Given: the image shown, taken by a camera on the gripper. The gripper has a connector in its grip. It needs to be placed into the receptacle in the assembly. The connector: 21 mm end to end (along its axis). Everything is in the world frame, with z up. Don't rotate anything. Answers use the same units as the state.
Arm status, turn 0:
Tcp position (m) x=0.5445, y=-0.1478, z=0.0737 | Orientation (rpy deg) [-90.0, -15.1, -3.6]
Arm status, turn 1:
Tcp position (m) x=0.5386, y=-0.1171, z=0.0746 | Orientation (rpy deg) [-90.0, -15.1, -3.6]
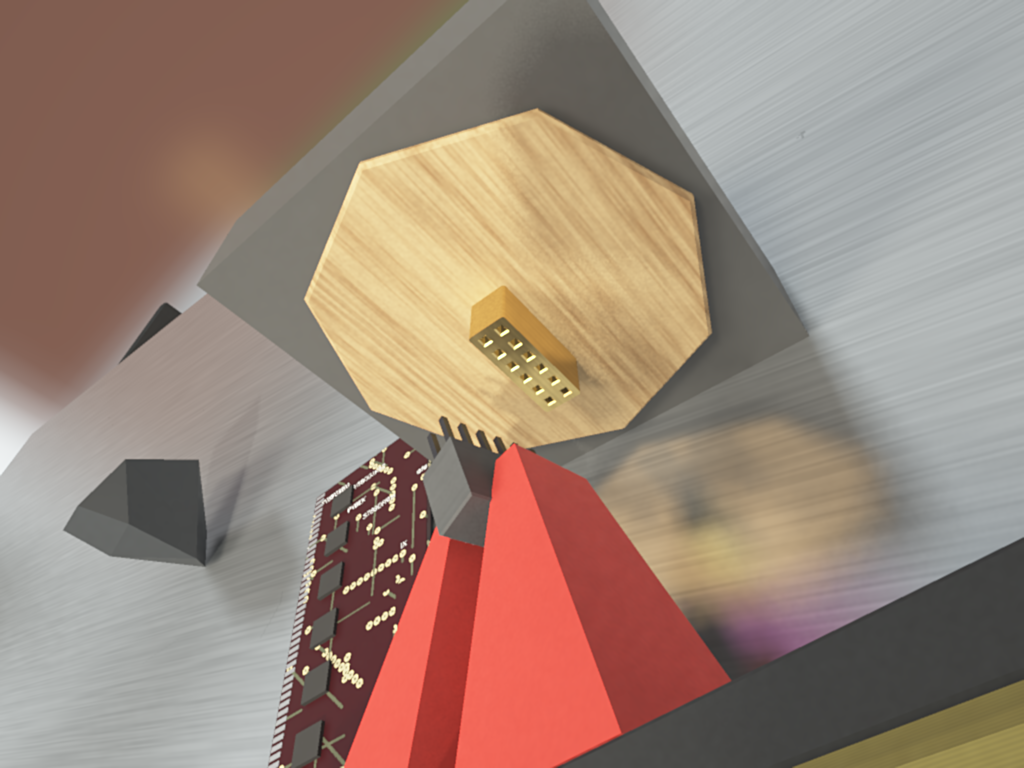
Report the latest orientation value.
[-90.0, -15.1, -3.6]
